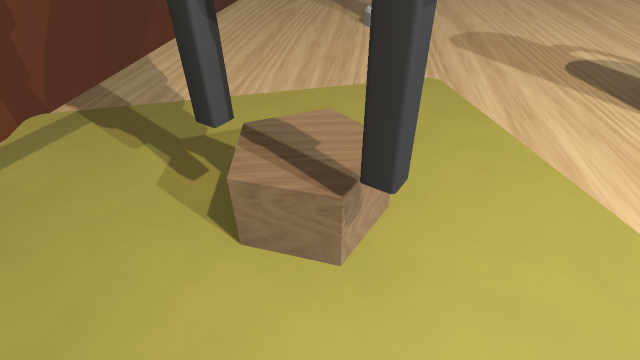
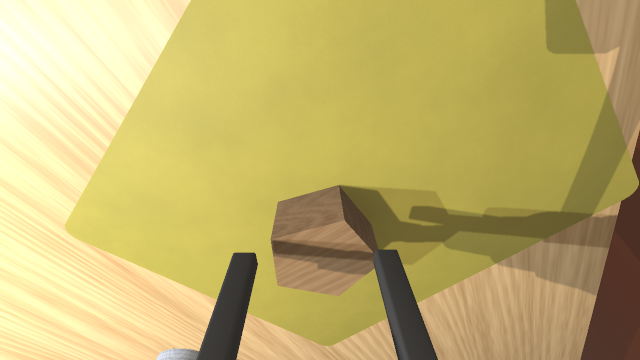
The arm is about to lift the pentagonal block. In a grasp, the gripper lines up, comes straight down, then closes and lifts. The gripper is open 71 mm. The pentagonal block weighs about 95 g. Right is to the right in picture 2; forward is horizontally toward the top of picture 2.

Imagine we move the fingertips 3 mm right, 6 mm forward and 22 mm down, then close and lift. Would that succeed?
Yes
